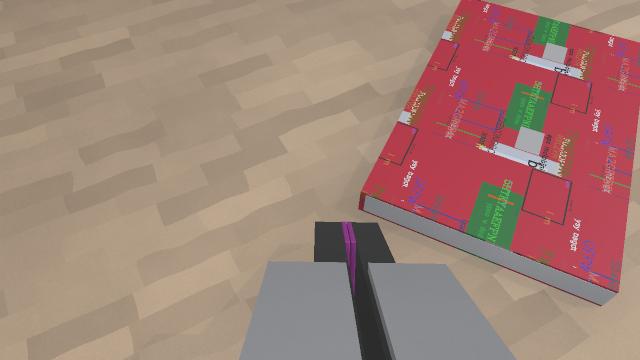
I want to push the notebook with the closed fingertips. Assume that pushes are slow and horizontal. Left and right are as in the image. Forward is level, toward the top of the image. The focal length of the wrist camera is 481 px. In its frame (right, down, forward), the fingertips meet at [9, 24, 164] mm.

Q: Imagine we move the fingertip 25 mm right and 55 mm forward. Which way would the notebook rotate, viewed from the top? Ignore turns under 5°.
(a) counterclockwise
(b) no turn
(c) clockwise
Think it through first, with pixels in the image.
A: The push goes from [345, 249] to [401, 130].
In the image, it goes mostly up.
The center of mass is at [517, 118].
The push's line passes left of the center of mass.
Pushing up, left of the center of mass, turns it clockwise.
Answer: c
